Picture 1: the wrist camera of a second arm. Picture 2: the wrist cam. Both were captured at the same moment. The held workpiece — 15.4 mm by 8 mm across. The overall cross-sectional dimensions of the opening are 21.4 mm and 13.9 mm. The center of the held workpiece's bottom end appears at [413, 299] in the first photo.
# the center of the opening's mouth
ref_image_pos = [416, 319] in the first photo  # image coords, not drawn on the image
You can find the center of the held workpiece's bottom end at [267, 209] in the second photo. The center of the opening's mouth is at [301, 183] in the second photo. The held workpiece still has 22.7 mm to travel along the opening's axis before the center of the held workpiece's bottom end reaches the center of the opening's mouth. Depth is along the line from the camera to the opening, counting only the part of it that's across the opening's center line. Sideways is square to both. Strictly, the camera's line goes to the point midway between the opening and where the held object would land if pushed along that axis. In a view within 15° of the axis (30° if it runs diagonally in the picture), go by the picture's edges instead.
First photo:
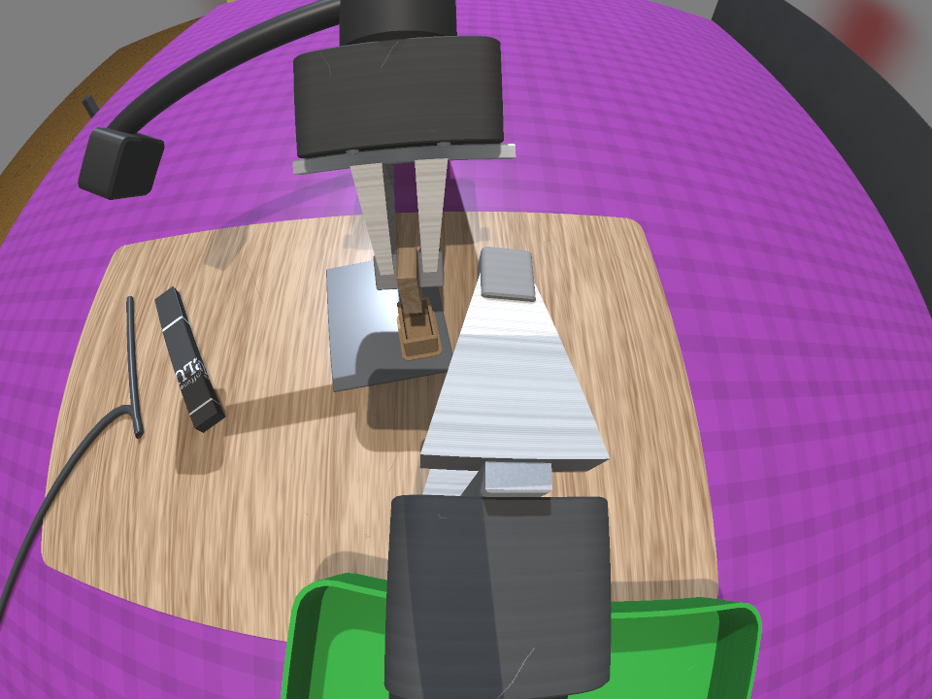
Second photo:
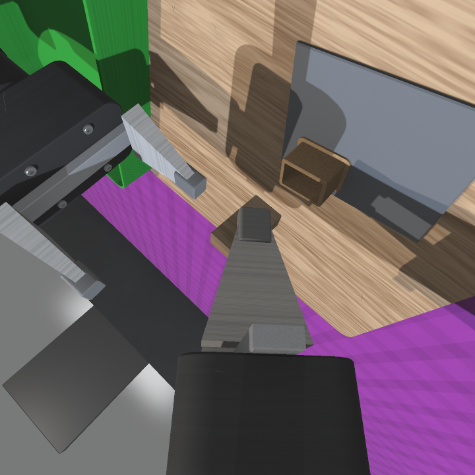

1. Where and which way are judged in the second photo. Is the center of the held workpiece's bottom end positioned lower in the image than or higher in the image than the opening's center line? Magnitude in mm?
Higher, 2 mm

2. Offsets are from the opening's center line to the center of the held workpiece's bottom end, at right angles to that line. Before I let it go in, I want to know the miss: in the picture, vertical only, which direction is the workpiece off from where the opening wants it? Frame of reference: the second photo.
Up

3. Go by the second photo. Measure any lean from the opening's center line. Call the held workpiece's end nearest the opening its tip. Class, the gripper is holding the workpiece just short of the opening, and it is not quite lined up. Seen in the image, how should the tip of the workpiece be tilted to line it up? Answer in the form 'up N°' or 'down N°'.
up 2°

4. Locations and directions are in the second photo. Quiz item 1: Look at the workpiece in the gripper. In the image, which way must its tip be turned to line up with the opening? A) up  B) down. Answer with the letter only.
A

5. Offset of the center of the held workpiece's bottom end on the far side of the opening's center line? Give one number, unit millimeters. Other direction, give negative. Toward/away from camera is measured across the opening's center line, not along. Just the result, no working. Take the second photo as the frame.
1

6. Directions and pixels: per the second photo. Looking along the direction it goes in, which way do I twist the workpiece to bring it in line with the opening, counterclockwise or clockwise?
Twist it 9° counterclockwise.

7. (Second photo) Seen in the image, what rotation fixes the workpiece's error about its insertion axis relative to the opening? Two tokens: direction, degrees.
anticlockwise 9

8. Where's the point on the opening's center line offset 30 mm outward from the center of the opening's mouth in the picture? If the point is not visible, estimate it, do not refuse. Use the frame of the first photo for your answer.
[411, 285]

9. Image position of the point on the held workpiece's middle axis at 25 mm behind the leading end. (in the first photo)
[407, 268]

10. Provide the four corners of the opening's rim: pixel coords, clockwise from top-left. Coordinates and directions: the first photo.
[400, 304], [426, 299], [433, 334], [406, 339]

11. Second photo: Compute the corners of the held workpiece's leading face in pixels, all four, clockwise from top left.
[257, 195], [280, 214], [277, 222], [255, 203]

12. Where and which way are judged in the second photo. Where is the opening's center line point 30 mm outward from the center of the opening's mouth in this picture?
[262, 222]

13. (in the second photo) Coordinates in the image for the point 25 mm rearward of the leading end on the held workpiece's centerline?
[230, 242]

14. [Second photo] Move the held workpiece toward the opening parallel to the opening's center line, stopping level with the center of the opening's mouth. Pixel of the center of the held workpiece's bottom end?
[296, 181]

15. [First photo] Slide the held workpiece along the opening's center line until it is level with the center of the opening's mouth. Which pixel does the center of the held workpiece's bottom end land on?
[417, 323]

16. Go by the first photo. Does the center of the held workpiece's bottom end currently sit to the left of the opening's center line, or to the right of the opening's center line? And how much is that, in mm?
0 mm

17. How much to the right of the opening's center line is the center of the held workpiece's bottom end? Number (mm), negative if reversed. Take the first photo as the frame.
0
